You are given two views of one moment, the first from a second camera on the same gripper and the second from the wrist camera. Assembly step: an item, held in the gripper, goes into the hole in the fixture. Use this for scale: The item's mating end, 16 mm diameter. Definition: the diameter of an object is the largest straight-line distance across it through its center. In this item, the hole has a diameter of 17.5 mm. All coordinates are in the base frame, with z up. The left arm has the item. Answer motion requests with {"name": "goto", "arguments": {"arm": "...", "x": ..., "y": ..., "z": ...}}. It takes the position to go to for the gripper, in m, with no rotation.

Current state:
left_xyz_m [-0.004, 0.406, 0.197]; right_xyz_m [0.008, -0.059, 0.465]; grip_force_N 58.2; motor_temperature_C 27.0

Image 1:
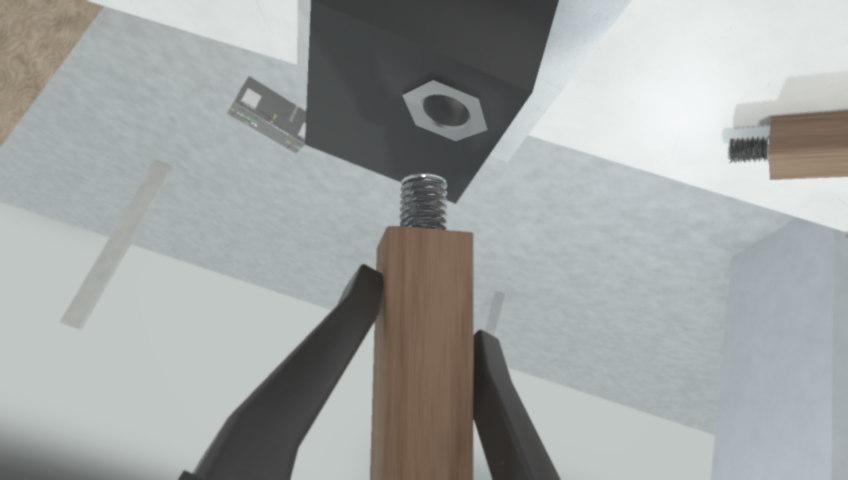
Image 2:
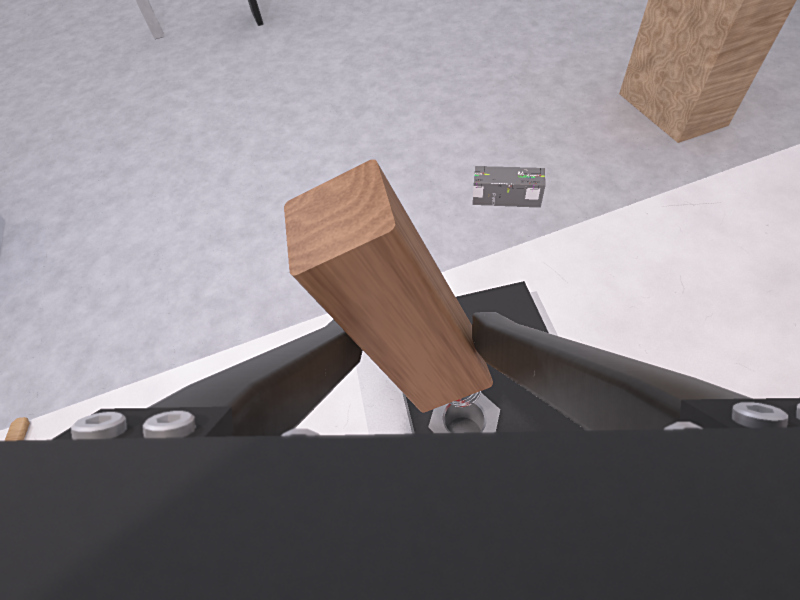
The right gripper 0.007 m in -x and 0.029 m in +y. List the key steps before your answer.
Now at [0.008, -0.059, 0.465]
Move by [-0.007, 0.029, 0.000]
x: 0.008 - 0.007 = 0.001
y: -0.059 + 0.029 = -0.030
z: 0.465 + 0.000 = 0.465
Answer: {"name": "goto", "arguments": {"arm": "right", "x": 0.001, "y": -0.030, "z": 0.465}}
